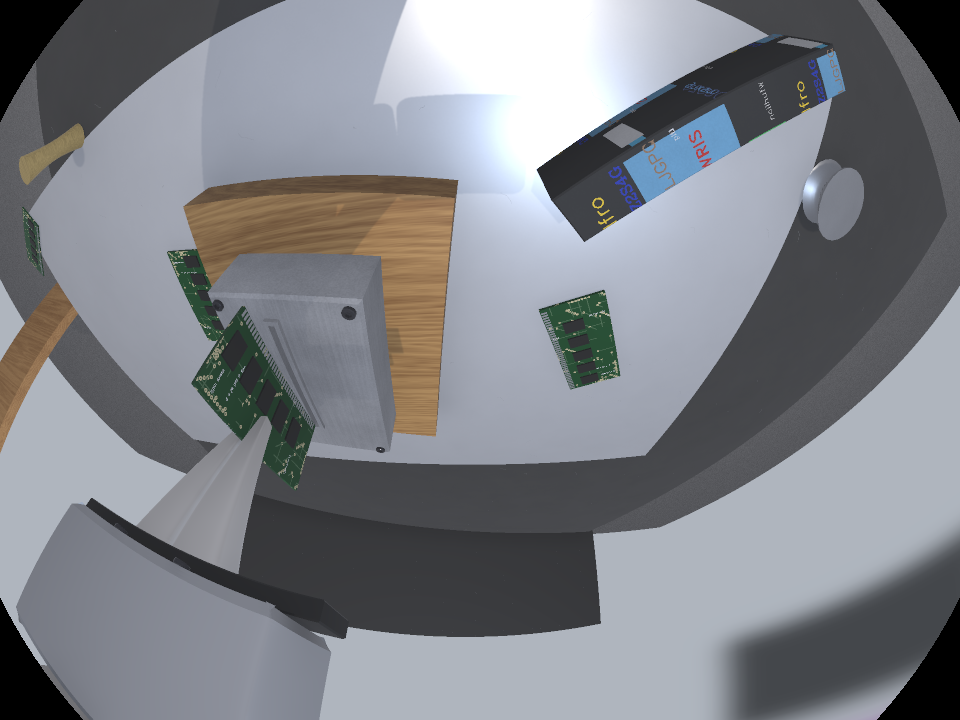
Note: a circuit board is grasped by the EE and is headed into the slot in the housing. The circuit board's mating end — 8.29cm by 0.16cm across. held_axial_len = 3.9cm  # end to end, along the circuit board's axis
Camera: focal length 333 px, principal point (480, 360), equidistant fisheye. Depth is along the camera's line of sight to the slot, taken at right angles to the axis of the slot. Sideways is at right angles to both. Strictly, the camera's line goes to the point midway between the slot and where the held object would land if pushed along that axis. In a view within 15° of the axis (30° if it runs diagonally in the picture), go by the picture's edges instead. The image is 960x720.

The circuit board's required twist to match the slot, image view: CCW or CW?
CW

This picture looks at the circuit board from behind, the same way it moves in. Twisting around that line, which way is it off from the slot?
Counterclockwise.

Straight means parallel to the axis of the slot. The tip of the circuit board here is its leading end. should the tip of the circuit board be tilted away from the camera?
no

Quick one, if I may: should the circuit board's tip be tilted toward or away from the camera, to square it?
Toward

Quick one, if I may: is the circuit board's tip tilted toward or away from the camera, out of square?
Away

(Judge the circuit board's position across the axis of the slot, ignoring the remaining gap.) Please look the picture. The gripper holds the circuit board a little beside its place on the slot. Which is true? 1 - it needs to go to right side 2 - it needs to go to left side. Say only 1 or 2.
1

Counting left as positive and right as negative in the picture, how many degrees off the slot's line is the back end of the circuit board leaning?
2°

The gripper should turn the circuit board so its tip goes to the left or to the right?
So the tip goes to the left.

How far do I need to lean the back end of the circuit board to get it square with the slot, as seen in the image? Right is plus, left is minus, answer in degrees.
2°

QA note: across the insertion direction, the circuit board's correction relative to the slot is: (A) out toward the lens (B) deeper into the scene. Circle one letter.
B
